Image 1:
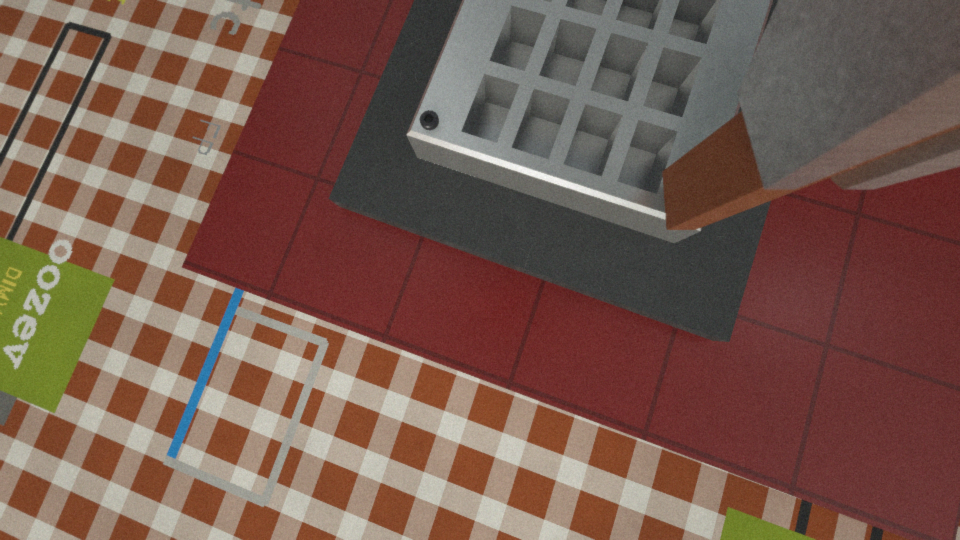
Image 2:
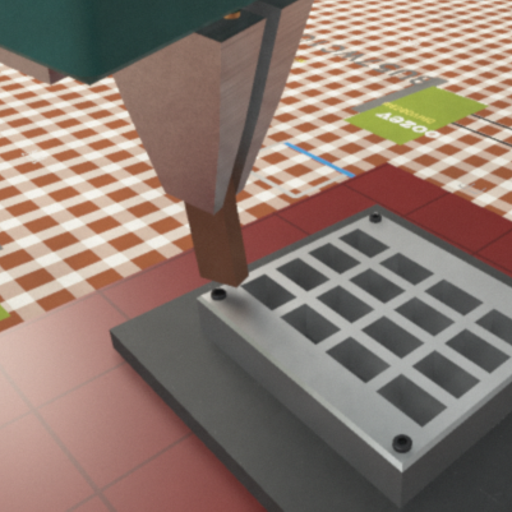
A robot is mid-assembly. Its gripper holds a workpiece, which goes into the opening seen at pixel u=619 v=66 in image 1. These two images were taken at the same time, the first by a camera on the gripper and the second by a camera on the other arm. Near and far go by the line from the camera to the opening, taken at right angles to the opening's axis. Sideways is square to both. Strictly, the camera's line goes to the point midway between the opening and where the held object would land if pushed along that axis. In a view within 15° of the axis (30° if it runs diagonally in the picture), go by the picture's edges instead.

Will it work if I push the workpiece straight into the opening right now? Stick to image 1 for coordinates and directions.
Not yet. Swing the workpiece's back end 4° left, pivoting on its lower end. Twist it 21° clockwise, as seen from its back end. Shift the workpiece 0.0339 m left and 0.0259 m farther from the camera. Then push it straight in.
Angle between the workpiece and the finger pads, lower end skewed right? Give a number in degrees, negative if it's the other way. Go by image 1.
0
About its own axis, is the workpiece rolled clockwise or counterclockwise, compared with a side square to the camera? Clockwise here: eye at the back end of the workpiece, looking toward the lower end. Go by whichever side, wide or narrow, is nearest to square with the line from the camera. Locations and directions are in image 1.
clockwise
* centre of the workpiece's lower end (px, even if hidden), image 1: (676, 201)
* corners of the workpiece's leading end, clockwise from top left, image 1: (664, 176), (685, 176), (689, 227), (667, 227)
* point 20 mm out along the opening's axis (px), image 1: (647, 6)
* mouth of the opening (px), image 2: (344, 303)
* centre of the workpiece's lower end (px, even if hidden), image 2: (225, 278)
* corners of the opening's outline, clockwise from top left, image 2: (315, 297), (338, 284), (375, 309), (351, 323)
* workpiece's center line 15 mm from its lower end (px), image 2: (218, 243)
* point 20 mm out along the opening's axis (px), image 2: (344, 255)
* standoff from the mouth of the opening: 0.0041 m
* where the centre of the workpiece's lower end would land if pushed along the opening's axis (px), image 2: (226, 287)
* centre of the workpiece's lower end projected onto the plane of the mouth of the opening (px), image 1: (669, 206)
